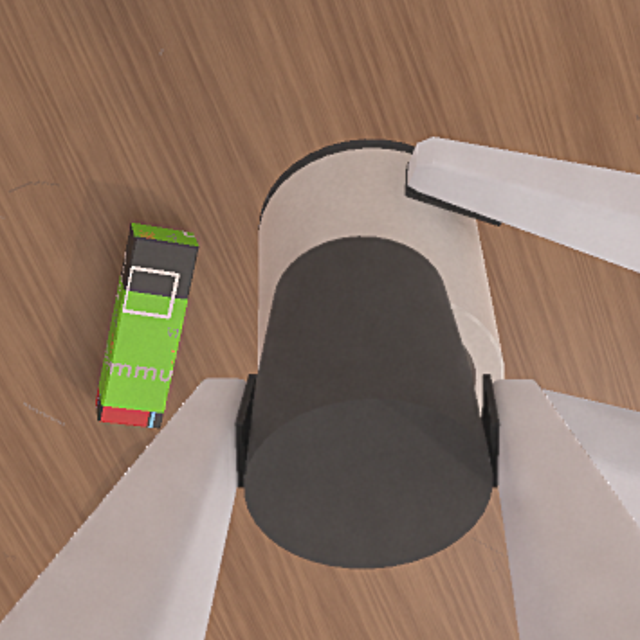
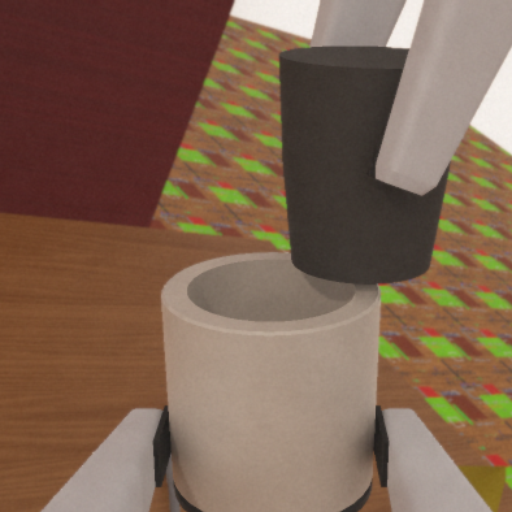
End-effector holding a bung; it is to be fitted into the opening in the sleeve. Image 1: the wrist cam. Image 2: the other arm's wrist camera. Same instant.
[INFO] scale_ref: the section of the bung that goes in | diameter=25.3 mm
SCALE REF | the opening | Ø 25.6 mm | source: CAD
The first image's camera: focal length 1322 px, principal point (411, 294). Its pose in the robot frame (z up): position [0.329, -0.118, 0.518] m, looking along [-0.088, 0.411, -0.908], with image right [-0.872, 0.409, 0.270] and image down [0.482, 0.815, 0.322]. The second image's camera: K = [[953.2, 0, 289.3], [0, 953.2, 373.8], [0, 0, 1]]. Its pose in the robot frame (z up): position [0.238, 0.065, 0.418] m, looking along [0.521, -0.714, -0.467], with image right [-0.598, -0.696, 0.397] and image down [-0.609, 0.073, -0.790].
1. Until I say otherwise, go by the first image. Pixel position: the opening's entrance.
(381, 385)

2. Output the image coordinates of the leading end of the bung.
(360, 305)

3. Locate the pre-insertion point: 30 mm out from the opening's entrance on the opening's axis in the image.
(398, 565)

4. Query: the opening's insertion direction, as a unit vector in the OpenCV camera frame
[-0.08, -0.65, 0.75]

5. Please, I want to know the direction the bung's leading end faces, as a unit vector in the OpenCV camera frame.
[-0.06, -0.63, 0.77]

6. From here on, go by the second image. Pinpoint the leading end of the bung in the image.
(360, 261)

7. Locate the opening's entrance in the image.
(271, 288)

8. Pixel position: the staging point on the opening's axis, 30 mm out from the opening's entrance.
(269, 84)

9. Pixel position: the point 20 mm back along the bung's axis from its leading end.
(367, 132)

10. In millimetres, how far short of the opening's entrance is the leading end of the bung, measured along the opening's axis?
1.5 mm

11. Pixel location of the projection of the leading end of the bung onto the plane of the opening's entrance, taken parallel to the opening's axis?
(360, 269)

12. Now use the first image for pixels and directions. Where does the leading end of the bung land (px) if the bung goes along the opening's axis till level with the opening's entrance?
(359, 297)

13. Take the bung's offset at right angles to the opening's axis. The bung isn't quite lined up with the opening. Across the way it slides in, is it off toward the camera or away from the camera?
toward

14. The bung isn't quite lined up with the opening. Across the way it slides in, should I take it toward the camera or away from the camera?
away

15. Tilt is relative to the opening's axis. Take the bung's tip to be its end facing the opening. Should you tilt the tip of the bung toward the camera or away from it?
toward

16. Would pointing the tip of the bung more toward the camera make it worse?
No

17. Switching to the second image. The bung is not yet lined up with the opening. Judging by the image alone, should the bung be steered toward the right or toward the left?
Toward the left

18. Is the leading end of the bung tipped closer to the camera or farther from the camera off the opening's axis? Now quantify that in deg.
1.7° closer

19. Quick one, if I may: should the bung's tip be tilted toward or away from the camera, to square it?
Away
